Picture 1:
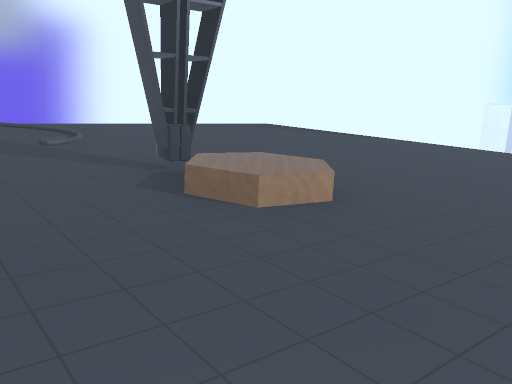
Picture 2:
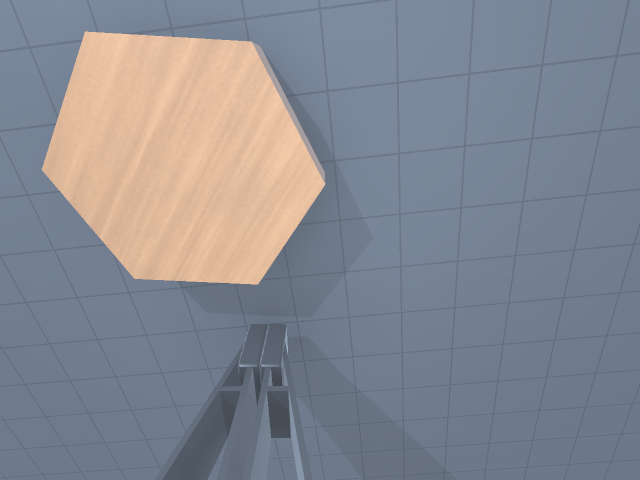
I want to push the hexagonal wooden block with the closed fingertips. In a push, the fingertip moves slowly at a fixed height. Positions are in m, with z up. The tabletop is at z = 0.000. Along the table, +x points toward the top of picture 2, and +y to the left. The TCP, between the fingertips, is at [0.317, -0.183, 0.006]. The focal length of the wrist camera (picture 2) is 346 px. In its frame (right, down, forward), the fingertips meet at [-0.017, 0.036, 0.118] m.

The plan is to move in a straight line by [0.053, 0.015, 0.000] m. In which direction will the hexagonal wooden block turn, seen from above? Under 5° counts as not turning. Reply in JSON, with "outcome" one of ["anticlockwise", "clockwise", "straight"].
{"outcome": "straight"}

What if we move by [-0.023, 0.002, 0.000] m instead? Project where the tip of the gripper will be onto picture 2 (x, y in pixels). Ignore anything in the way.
[267, 395]
